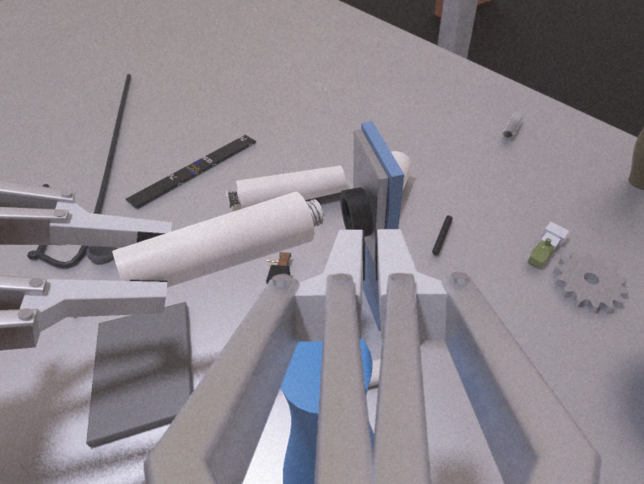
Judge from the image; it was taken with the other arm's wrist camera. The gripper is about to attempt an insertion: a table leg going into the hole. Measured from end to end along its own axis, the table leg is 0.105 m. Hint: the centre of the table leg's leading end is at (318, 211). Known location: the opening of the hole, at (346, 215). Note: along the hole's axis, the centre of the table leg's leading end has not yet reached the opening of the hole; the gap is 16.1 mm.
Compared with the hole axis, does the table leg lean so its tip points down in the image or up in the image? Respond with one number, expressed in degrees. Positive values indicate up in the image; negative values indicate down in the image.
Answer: 6.2
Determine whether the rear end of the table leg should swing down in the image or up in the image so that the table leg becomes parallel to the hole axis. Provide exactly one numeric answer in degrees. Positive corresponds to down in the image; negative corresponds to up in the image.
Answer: -6.2
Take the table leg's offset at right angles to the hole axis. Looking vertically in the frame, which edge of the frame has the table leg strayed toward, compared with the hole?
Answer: The top edge
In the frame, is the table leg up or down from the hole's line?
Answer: It's up from the line in the frame.
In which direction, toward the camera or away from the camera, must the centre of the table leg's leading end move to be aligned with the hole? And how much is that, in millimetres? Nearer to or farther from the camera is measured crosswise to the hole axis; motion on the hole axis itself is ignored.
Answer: Unclear from this view: somewhere between 11.0 mm toward and 2.0 mm away. A closer look or another angle would help.
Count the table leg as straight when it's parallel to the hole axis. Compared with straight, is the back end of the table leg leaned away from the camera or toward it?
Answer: Toward the camera
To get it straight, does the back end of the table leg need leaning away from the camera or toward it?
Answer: Away from the camera
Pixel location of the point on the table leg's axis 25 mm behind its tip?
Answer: (278, 224)
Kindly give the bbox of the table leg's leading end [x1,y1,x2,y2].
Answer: [312, 200, 324, 223]
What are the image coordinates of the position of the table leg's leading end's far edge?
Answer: (313, 213)
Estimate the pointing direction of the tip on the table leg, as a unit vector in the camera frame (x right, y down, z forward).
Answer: [0.84, -0.28, 0.47]
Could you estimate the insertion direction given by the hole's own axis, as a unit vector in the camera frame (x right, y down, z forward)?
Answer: [0.95, -0.19, 0.25]
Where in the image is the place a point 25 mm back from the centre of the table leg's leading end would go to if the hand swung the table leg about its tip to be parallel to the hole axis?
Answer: (275, 220)
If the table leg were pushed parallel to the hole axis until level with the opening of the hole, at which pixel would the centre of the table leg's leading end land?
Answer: (344, 206)
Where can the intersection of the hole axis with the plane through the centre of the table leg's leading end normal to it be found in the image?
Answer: (320, 220)
